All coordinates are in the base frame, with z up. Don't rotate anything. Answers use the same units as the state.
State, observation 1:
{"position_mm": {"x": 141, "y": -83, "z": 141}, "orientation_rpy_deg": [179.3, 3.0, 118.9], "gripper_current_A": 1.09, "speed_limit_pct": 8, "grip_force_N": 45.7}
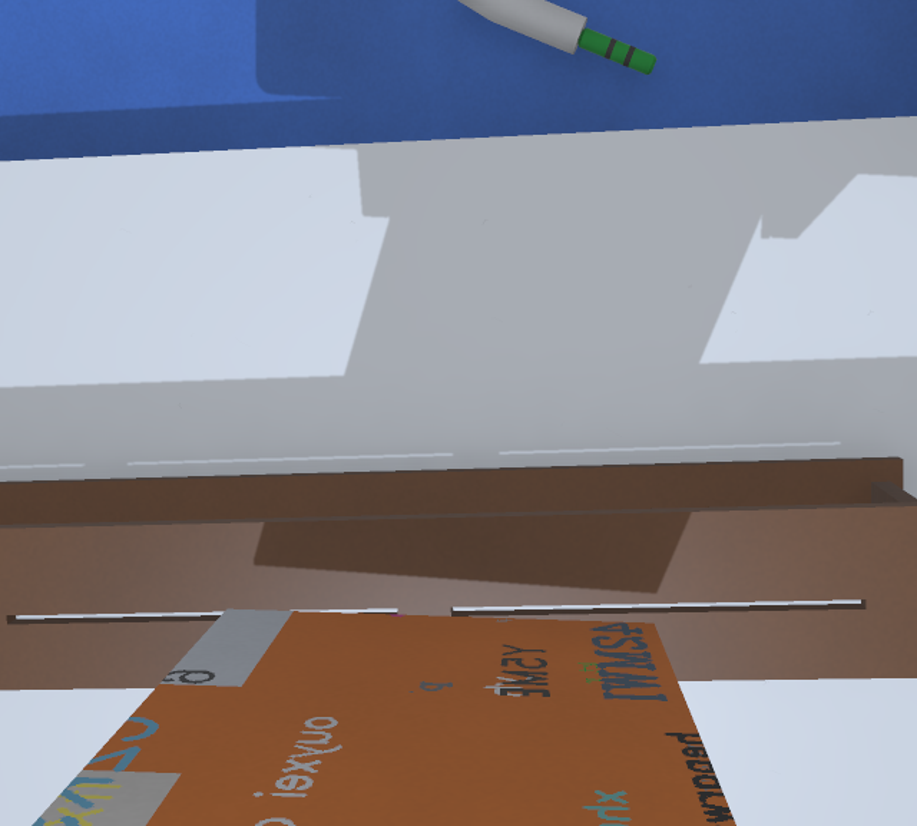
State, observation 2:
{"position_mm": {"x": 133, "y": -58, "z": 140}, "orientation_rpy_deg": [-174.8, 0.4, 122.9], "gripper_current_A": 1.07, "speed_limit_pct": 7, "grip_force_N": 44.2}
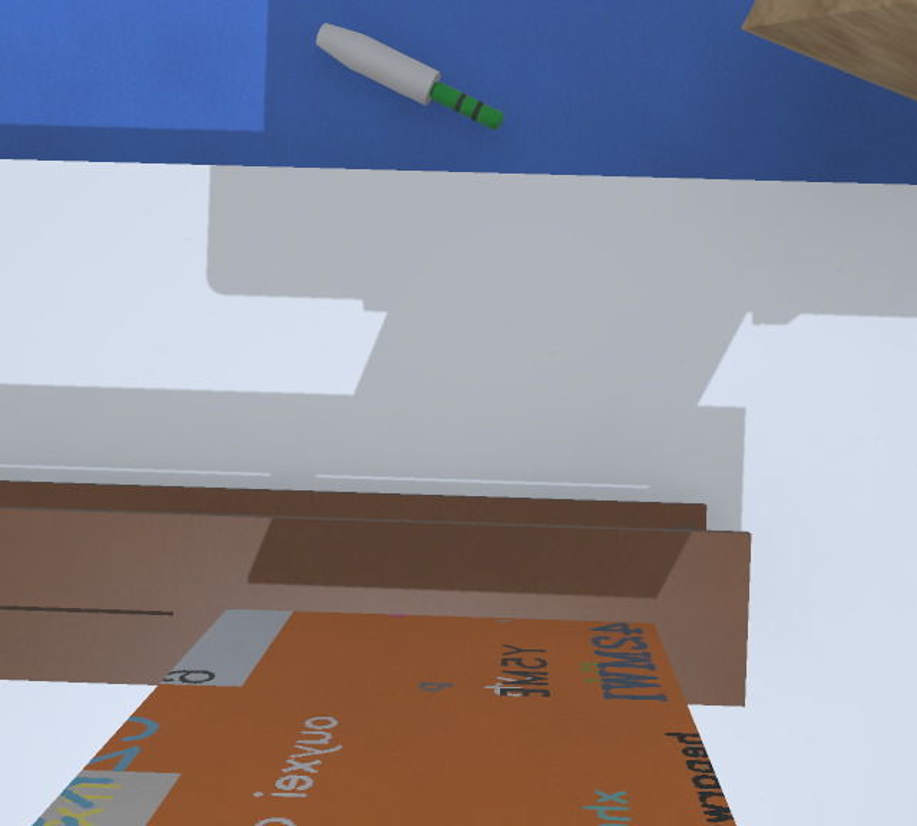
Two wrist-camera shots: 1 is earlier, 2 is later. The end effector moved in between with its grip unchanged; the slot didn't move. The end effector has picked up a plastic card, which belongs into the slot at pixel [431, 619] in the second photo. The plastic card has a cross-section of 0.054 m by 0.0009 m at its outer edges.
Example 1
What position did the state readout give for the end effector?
{"x": 133, "y": -58, "z": 140}
